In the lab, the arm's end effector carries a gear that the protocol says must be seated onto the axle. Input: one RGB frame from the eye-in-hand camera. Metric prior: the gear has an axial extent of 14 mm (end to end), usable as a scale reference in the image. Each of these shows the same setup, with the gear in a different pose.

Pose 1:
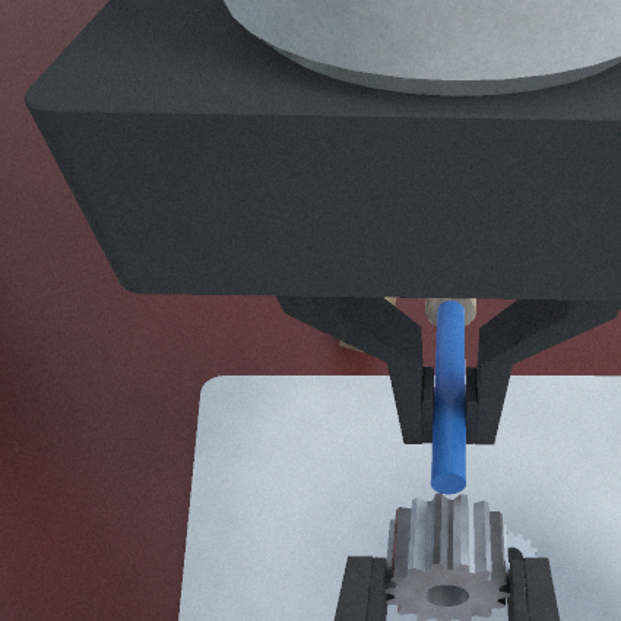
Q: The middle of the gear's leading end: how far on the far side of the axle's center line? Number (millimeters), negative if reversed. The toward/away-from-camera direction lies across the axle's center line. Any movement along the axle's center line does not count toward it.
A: 0

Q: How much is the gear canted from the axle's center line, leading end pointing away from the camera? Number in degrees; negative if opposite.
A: 0
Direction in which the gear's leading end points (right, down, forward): [0.00, -0.69, 0.72]

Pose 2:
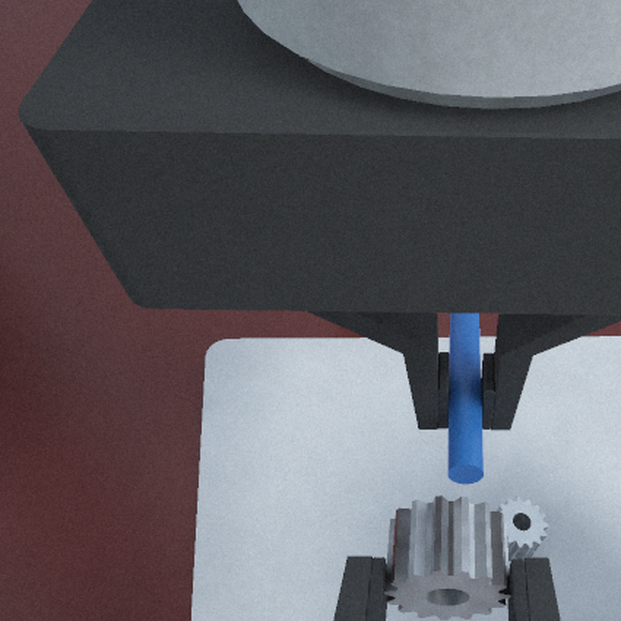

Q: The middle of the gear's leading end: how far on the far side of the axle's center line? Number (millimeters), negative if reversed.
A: 1

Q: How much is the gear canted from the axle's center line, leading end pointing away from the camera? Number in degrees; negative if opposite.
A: 0
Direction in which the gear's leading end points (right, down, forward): [0.00, -0.75, 0.66]

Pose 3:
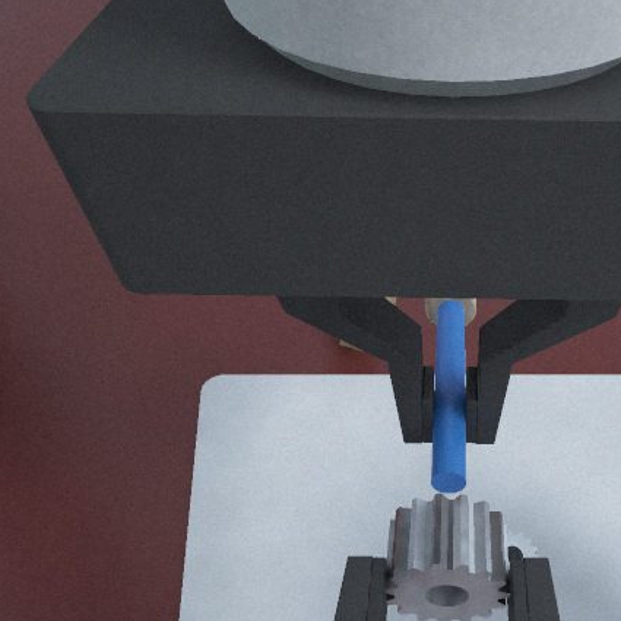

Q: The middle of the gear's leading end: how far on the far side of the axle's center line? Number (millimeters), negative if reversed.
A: 0

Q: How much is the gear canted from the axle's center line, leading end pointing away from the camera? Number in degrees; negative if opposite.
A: 0
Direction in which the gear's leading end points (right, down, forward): [0.00, -0.69, 0.72]
